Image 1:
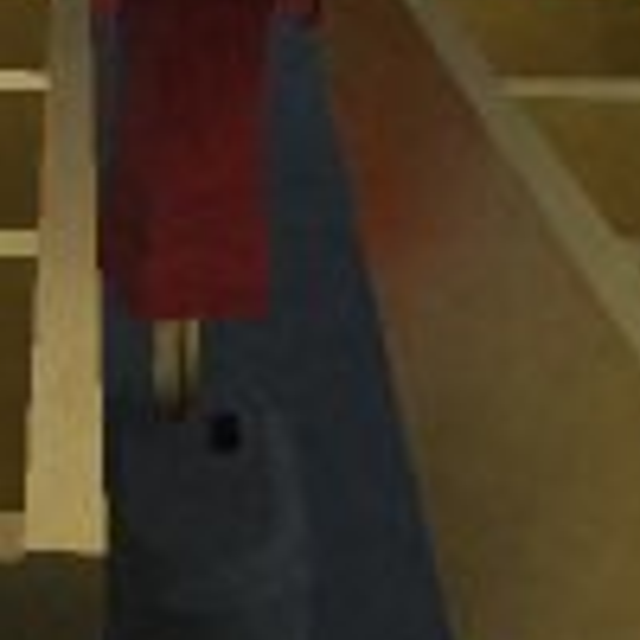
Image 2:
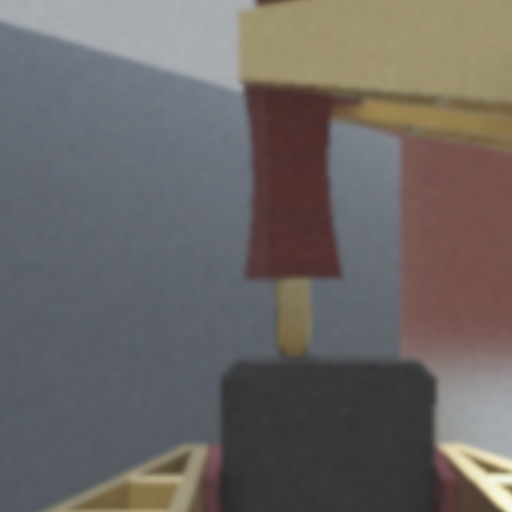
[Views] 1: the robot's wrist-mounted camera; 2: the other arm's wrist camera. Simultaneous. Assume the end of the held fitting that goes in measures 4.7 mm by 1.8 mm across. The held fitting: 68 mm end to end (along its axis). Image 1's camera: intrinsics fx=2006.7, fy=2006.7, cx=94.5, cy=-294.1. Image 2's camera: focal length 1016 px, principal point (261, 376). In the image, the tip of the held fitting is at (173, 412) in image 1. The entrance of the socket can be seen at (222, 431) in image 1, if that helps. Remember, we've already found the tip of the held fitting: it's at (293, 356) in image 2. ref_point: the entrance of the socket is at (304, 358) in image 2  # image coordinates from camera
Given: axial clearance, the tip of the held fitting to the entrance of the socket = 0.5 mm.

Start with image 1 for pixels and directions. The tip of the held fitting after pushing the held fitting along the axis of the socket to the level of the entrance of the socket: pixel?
(172, 419)
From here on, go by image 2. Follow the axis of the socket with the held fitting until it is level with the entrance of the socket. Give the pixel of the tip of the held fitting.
(293, 360)
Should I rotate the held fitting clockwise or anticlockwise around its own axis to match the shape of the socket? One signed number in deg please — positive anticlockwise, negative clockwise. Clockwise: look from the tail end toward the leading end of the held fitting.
-18
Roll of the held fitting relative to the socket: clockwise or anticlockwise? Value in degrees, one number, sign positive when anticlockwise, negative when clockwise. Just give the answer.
+18
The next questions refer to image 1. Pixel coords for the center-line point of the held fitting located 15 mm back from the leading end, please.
(181, 218)
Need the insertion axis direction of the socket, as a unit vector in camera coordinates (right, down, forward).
[-0.02, 0.98, 0.20]
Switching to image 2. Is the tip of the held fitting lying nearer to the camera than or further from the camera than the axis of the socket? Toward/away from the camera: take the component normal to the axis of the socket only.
nearer
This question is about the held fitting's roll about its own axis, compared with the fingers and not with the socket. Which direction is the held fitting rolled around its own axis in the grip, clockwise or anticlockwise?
anticlockwise
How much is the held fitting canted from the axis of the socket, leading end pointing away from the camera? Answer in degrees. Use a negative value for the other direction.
-1
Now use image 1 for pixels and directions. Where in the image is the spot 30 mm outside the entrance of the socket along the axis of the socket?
(238, 36)
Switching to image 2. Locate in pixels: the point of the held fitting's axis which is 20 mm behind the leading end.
(290, 201)
